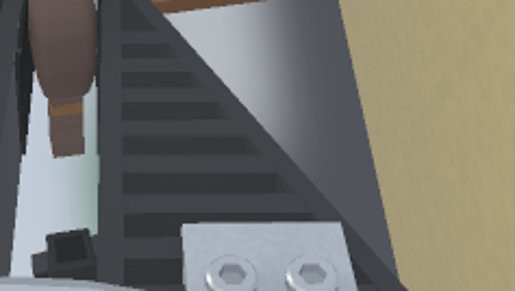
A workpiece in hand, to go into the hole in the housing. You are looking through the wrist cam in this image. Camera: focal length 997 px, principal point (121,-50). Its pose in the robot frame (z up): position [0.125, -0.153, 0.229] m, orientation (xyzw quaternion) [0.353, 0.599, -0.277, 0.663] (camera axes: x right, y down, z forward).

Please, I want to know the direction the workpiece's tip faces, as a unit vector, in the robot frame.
[0.99, 0.07, 0.14]

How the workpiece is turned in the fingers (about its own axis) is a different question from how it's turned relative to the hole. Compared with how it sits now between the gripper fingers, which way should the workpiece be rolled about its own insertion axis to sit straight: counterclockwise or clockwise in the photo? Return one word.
clockwise

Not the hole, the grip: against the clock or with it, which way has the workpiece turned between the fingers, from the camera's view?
against

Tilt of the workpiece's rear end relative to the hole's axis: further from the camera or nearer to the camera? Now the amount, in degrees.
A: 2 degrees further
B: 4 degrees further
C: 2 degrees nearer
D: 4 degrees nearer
B

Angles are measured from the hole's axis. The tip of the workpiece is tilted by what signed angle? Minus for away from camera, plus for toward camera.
+4°

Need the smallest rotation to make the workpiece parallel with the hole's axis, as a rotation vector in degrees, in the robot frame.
[1, 0, -4]
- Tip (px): (66,146)
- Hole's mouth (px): (70,247)
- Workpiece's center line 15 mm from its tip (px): (64,75)
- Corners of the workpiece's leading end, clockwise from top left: (49,137), (79,133), (84,154), (53,158)
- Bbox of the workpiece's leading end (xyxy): [49, 133, 84, 158]
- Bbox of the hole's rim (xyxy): [53, 233, 87, 262]
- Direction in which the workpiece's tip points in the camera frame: [0.00, 0.84, 0.54]
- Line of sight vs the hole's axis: 37 degrees

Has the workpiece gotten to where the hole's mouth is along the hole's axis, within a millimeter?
No
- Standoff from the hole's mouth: 27 mm
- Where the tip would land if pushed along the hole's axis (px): (70,247)
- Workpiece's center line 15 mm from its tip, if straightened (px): (64,79)
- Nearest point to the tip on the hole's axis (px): (66,146)
